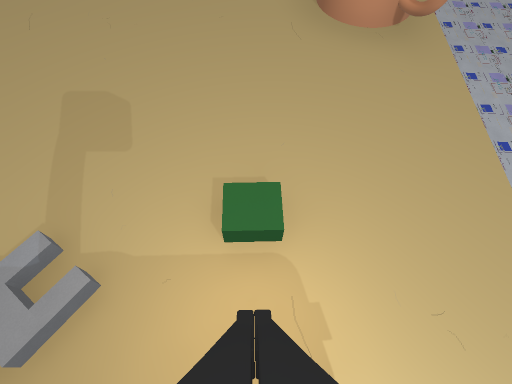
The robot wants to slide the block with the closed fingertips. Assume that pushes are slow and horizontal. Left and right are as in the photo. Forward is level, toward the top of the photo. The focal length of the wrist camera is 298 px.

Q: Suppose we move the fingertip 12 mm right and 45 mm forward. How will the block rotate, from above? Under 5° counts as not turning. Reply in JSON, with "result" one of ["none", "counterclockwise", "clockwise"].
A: {"result": "counterclockwise"}

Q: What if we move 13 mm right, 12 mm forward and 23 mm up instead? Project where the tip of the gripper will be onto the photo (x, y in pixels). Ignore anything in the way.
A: (286, 281)

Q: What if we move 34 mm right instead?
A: (332, 323)
